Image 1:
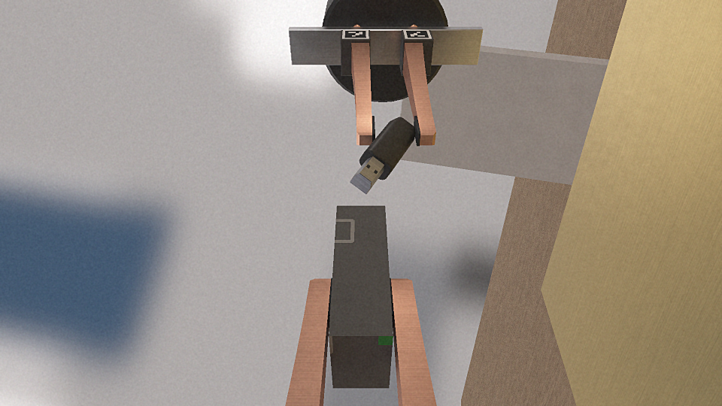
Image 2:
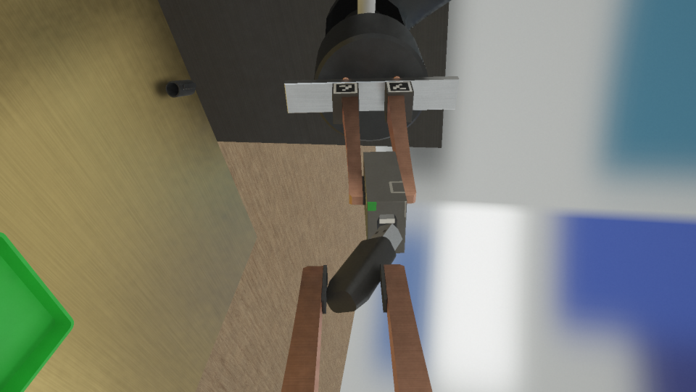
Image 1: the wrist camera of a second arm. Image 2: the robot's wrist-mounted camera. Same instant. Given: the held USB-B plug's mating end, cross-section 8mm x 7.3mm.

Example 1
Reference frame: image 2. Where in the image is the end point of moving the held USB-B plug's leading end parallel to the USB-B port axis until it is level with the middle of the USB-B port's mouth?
(386, 209)
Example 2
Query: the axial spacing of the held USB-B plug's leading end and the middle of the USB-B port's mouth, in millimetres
16.9
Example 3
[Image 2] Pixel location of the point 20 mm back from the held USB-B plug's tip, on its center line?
(369, 261)
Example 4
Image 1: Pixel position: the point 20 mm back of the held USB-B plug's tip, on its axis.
(383, 155)
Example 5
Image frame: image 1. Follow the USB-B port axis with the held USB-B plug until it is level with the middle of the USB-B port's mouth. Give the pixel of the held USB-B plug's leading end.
(361, 213)
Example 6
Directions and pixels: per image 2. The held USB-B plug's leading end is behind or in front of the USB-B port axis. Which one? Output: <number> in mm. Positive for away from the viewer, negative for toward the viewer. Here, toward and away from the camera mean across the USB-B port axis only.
-6.2
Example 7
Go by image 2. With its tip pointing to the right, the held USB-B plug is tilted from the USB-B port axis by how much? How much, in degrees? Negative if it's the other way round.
26
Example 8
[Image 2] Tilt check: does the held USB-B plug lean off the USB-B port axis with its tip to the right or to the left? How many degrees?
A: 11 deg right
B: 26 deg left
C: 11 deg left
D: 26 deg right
D
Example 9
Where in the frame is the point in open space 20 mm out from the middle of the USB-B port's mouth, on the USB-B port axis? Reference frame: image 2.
(391, 250)
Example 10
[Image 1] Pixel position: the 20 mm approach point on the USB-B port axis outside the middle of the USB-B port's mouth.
(360, 191)
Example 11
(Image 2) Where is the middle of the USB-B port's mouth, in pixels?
(387, 222)
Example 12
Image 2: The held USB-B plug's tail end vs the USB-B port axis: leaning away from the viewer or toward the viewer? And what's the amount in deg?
5 deg toward
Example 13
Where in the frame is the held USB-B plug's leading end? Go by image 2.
(390, 232)
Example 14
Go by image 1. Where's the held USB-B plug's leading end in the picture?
(361, 183)
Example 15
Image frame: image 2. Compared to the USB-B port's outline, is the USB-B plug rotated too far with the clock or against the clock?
against
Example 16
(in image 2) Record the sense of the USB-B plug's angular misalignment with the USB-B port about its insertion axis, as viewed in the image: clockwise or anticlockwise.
anticlockwise
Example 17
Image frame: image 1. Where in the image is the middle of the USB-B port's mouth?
(360, 226)
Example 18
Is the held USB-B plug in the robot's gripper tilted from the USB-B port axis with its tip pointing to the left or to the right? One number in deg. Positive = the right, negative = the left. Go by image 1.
-26
